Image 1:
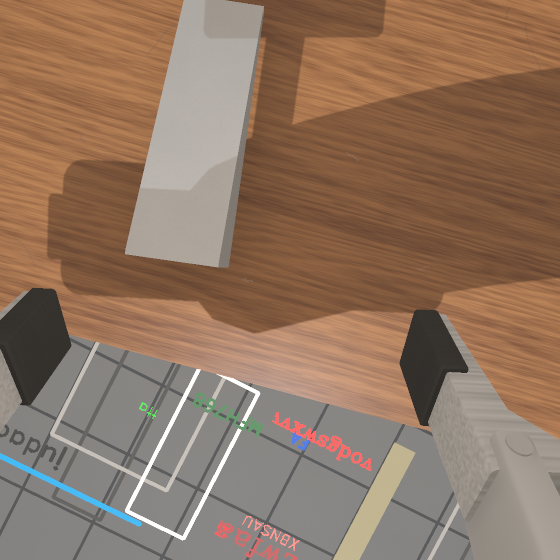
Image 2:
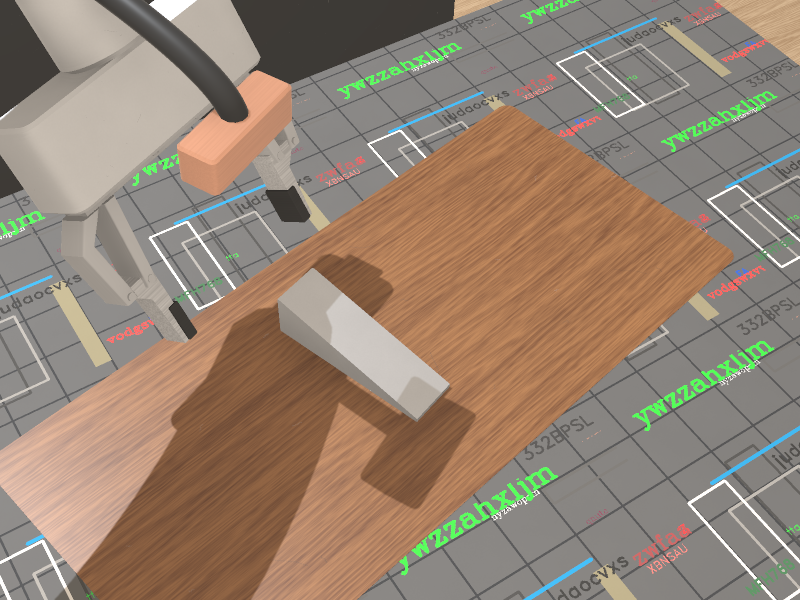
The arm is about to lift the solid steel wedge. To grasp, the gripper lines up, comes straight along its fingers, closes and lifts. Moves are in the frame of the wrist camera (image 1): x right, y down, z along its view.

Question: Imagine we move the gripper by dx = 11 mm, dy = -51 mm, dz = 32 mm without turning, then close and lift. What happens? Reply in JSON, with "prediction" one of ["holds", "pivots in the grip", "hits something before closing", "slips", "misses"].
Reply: {"prediction": "holds"}

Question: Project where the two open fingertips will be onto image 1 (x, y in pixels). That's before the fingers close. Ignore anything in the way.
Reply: (141, 170) and (407, 186)

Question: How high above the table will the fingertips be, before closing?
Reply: 17 mm

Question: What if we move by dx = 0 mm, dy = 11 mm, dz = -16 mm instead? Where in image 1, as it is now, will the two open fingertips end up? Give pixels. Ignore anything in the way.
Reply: (28, 369) and (427, 390)

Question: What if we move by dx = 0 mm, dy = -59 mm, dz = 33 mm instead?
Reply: (113, 151) and (377, 167)

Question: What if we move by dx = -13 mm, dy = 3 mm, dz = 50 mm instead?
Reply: (100, 313) and (337, 326)

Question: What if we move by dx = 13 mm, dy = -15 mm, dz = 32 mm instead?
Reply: (146, 270) and (412, 285)

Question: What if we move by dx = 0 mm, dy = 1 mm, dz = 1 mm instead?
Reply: (66, 321) and (404, 340)
